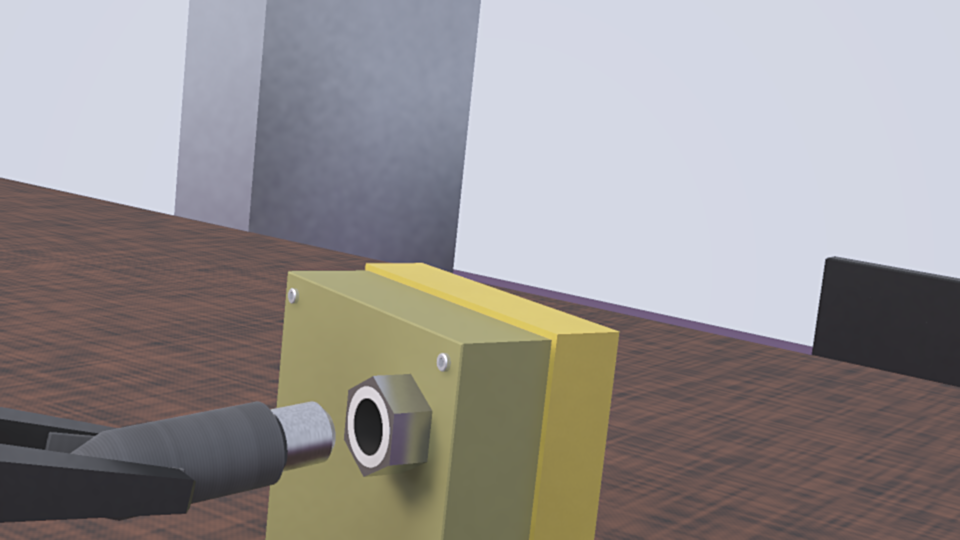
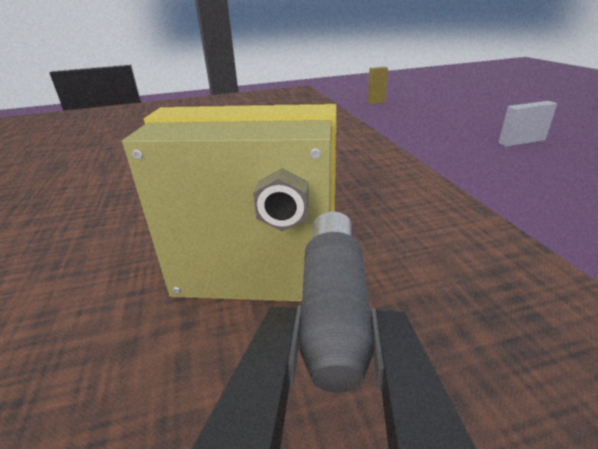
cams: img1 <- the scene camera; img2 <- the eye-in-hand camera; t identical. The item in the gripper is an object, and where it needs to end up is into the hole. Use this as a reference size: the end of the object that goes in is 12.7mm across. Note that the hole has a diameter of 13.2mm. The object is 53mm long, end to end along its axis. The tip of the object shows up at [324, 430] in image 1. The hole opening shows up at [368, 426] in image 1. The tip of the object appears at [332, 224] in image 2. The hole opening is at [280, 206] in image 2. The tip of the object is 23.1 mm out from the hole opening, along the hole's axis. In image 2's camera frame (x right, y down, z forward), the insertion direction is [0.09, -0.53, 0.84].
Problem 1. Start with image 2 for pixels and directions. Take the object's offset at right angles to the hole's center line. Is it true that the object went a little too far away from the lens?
No

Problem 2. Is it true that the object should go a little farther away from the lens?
Yes

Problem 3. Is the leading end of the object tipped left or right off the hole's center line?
Left

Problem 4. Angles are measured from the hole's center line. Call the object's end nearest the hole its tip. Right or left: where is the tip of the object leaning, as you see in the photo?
left

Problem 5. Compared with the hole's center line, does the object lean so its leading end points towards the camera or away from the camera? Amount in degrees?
5.7° towards

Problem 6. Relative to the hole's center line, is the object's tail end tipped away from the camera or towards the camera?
Away
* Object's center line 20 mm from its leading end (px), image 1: [236, 449]
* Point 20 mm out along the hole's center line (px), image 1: [289, 433]
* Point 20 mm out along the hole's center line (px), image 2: [272, 234]
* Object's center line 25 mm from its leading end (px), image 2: [334, 281]
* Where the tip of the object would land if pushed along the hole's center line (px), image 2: [333, 191]
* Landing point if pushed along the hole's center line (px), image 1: [419, 422]

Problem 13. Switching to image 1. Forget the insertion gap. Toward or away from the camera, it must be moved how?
Away from the camera

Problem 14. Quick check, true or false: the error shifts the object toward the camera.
True
